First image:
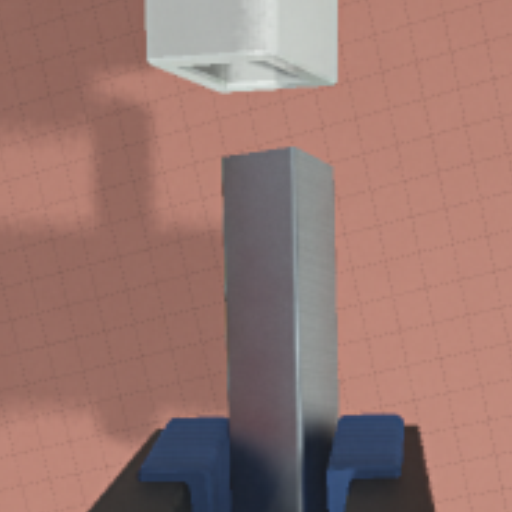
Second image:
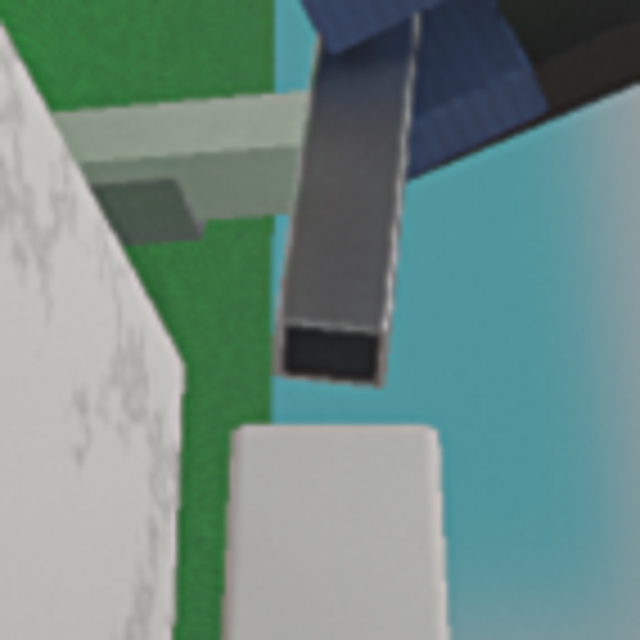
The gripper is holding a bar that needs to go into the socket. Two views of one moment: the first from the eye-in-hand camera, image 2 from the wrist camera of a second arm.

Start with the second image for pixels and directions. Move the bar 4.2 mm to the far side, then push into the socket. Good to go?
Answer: No. Tilt the bar's rear end 6 deg left and 4 deg to the far side, pivoting on its tip. Turn it 2 deg clockwise, as seen from its rear end. Then make that move, and slide it straight in.
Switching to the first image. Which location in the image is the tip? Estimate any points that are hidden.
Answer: (278,162)
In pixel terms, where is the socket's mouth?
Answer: (244,74)
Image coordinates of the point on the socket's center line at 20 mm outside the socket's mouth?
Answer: (246,251)
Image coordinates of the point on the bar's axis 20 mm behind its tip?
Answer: (282,335)
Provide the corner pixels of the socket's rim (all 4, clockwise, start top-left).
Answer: (182,67), (262,61), (304,81), (228,86)
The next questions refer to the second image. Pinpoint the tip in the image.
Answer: (330,354)
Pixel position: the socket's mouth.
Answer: (334,478)
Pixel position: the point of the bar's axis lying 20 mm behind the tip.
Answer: (352,174)
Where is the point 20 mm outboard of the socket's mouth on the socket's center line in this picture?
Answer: (334,293)
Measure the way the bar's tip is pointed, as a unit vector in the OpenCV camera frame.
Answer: [-0.10, 0.77, -0.63]
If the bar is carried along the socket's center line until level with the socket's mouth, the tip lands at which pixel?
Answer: (330,451)
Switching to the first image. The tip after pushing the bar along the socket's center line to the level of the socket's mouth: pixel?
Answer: (278,73)
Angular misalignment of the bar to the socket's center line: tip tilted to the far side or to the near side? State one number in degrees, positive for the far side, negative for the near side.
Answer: 7
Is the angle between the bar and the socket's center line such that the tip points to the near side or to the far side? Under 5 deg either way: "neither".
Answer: far side
